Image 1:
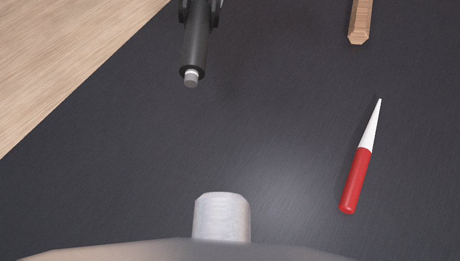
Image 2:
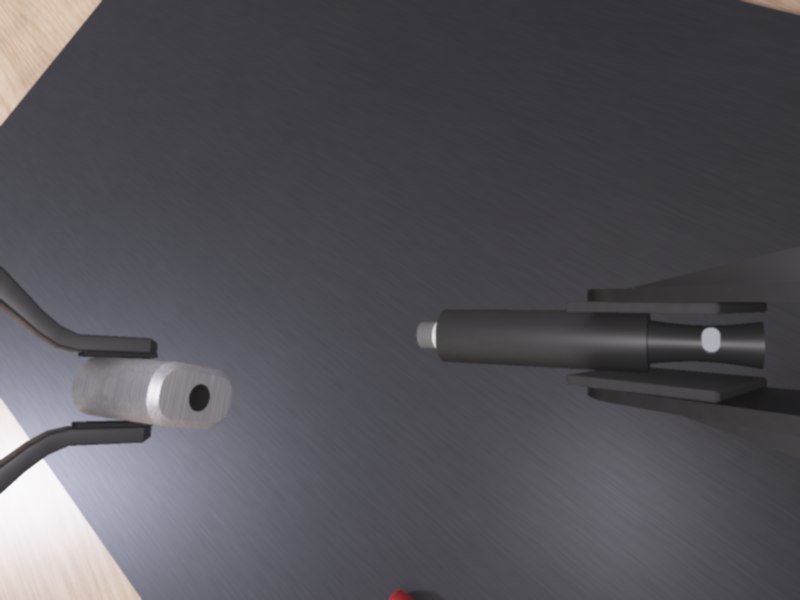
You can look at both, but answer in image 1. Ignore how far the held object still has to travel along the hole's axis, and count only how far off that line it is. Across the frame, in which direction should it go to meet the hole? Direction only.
right
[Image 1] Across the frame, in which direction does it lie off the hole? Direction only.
left
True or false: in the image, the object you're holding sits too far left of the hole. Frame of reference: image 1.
True
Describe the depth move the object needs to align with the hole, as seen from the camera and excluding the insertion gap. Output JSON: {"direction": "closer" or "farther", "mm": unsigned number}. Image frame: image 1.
{"direction": "closer", "mm": 14}
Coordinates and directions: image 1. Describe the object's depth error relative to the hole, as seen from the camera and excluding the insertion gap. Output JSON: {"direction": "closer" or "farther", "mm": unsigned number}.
{"direction": "farther", "mm": 14}
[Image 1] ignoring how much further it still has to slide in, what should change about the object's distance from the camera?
make it closer
